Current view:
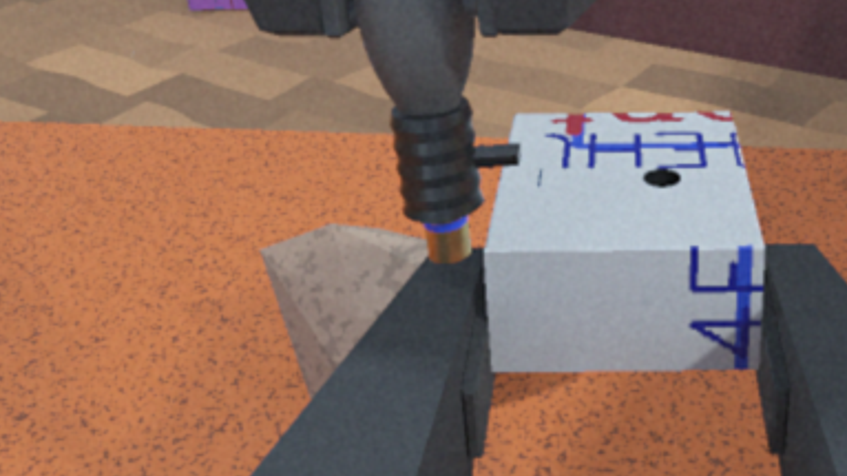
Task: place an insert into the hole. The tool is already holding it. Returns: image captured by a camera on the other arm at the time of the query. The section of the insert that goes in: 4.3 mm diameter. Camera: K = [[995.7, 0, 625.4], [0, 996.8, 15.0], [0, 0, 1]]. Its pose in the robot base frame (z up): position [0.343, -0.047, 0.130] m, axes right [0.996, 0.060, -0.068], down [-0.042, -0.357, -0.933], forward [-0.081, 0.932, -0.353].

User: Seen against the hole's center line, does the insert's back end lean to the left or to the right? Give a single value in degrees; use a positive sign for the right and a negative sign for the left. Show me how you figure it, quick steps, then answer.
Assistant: Tip at (450, 253)
20 mm back along its center line: (424, 63)
If it were straight, that would be at (435, 69)
The difference has a component of 13.5 px to the left
At about 10.73 px/mm, that's 13.5 / 10.73 = 1.3 mm
Its back end leans asin(1.3 / 20) = 4° that way, so its tip points to the right
Answer: -4
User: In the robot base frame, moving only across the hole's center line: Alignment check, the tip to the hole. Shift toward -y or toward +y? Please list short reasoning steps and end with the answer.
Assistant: Move to the right ≈ 23.4 mm, along [0.99, 0.13, -0.06]
Move away from the viewer ≈ 18.3 mm, along [-0.13, 0.99, 0.00]
y: 23.4 × 0.13 + 18.3 × 0.99 = 21.2 mm
Answer: +y
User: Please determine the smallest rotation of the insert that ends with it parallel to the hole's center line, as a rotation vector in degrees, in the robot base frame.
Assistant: [5, 4, 0]
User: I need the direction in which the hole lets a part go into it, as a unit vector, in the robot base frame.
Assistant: [-0.06, -0.01, -1.00]
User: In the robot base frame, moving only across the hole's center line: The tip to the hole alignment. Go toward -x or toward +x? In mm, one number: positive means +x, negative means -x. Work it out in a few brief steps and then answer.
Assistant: Move to the right ≈ 23.4 mm, along [0.99, 0.13, -0.06]
Move away from the viewer ≈ 18.3 mm, along [-0.13, 0.99, 0.00]
x: 23.4 × 0.99 + 18.3 × -0.13 = 20.8 mm
Answer: 20.8
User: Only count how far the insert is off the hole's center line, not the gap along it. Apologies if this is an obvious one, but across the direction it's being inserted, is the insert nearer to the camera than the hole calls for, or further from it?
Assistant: nearer
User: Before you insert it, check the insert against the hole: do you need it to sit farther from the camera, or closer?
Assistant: Farther
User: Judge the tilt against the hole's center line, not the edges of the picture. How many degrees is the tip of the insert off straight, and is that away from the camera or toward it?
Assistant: 5°, toward the camera
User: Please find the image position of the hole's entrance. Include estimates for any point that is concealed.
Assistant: (662, 177)
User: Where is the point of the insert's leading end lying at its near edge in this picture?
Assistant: (447, 264)
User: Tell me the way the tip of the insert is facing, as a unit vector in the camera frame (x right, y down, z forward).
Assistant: [0.08, 0.96, 0.26]
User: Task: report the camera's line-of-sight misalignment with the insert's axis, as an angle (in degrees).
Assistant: 63°
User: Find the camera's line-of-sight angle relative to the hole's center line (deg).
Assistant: 60°
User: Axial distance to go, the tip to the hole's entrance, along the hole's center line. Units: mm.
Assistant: 3.0 mm
